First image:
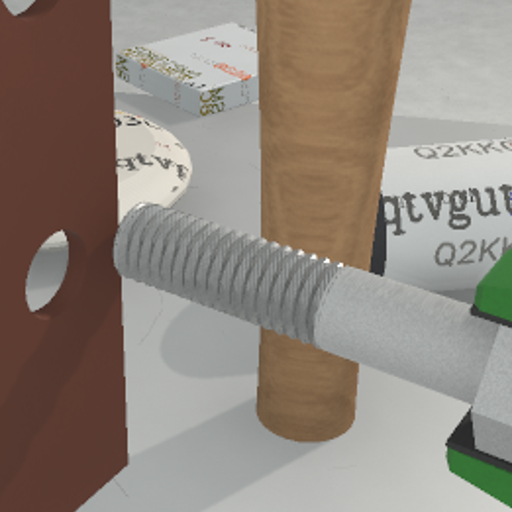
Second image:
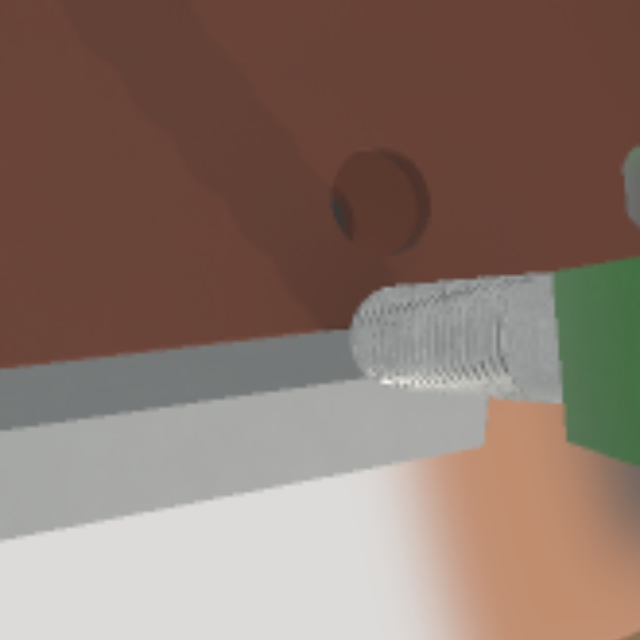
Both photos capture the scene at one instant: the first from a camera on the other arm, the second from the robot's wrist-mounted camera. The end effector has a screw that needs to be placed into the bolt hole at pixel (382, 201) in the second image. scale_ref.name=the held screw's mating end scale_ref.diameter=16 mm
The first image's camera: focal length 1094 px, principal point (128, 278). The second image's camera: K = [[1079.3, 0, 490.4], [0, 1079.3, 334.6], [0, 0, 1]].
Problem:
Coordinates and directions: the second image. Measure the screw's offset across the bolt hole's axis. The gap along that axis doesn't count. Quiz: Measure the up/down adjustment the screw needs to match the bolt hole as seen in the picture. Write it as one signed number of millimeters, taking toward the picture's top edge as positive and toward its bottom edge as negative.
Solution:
+21.0 mm
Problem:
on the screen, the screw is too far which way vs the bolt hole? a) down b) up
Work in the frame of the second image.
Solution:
a
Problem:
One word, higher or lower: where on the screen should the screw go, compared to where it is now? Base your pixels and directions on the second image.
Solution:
higher
